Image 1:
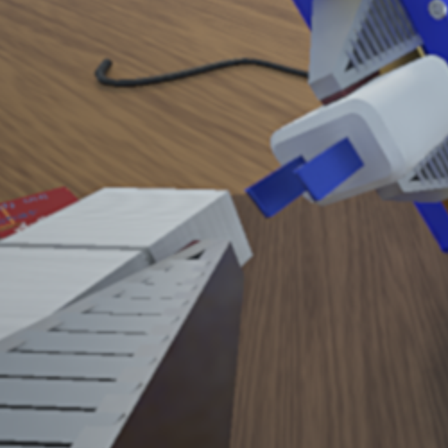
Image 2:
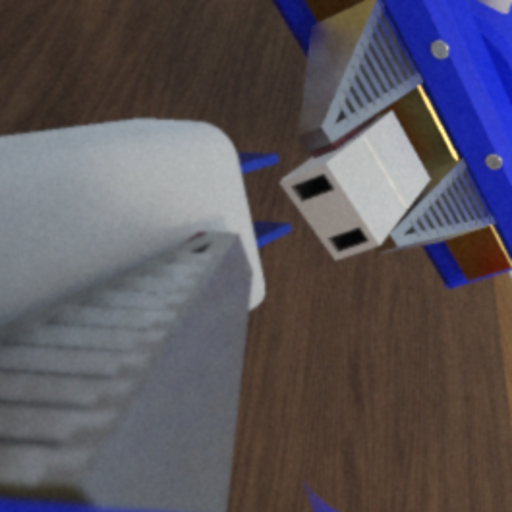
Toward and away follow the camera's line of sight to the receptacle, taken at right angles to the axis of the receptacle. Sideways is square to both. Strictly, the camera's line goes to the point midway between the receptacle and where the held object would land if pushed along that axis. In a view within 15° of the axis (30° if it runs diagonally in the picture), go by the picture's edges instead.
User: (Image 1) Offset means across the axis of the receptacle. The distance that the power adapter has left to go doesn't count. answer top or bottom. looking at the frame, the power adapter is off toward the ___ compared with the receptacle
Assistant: bottom

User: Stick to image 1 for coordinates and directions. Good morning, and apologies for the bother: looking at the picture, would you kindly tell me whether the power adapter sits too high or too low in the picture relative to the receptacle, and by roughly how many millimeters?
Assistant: Too low, by 5.9 mm

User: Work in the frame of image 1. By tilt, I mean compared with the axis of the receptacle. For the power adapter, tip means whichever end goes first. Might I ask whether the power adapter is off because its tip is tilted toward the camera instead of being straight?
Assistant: No

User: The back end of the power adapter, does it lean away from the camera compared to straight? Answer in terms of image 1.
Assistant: No

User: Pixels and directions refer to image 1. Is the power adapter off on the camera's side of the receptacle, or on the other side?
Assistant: the camera's side

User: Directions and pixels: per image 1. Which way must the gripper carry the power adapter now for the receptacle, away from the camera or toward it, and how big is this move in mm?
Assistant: Away from the camera, 8.9 mm.
